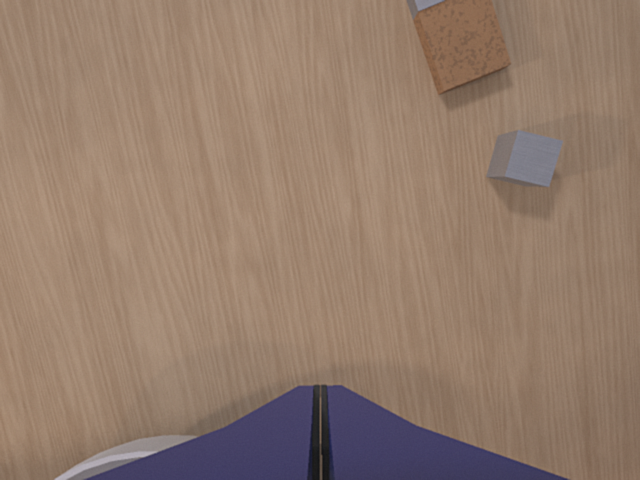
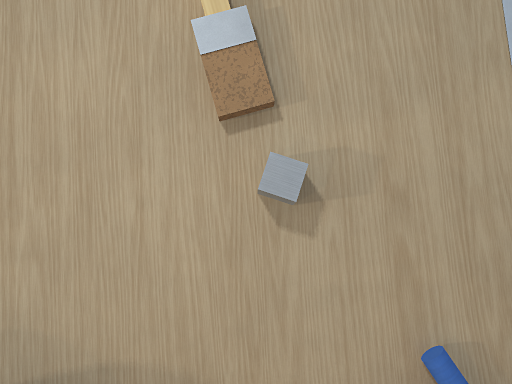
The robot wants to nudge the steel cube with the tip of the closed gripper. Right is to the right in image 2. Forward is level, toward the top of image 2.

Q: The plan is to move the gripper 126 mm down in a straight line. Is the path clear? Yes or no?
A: Yes
